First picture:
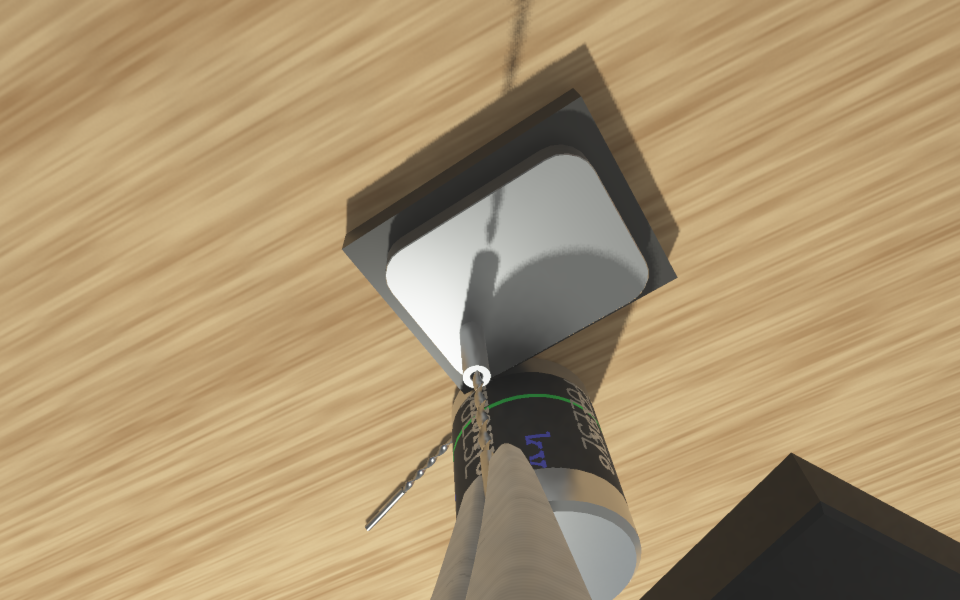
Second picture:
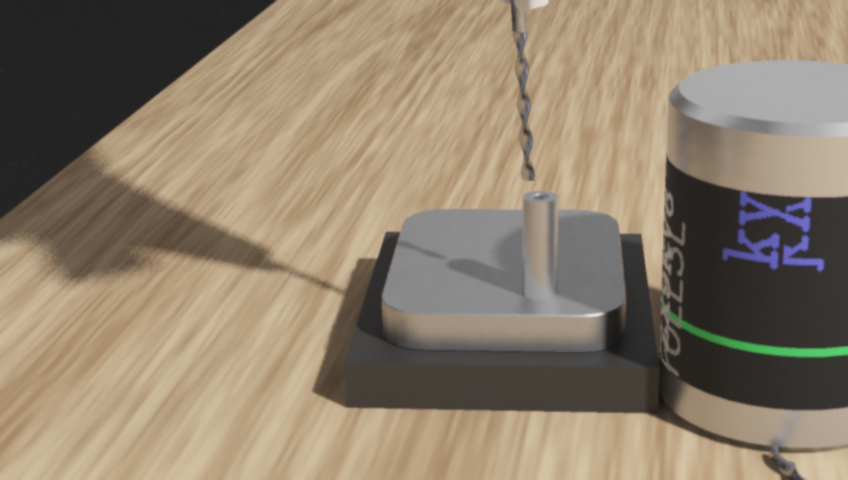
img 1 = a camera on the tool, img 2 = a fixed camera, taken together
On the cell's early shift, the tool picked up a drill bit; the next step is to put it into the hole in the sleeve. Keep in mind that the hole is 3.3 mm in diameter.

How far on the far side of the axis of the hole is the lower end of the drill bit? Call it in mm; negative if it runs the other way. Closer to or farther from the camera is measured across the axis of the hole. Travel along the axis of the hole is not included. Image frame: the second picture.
2

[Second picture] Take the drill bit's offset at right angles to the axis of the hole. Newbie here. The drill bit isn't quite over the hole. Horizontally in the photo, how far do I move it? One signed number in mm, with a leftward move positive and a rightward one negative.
-3 mm

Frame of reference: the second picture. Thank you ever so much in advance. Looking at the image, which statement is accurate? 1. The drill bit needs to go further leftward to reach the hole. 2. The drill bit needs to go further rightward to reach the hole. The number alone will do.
2

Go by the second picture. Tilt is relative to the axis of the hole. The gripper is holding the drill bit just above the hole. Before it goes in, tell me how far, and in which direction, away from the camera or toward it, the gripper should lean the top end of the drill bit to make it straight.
2 degrees, toward the camera

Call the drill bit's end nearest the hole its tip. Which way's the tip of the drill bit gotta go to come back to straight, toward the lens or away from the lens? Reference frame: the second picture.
Away

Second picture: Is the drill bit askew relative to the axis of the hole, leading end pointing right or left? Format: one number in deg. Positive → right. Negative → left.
3
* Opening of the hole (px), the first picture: (476, 376)
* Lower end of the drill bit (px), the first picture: (477, 374)
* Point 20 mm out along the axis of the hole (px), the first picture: (482, 425)
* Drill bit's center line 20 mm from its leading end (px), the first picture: (482, 420)
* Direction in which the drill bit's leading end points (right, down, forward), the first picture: [-0.07, -0.45, 0.89]
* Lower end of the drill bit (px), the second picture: (528, 179)
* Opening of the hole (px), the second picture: (540, 196)
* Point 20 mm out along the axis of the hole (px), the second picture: (540, 106)
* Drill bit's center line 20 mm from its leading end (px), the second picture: (522, 89)
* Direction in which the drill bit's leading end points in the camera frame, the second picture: [0.08, 0.94, 0.32]
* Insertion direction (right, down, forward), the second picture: [0.03, 0.93, 0.36]
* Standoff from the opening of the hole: 3 mm
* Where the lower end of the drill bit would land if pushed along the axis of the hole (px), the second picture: (528, 193)
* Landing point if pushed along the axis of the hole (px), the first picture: (476, 367)

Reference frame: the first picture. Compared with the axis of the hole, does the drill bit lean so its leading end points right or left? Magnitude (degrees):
0°
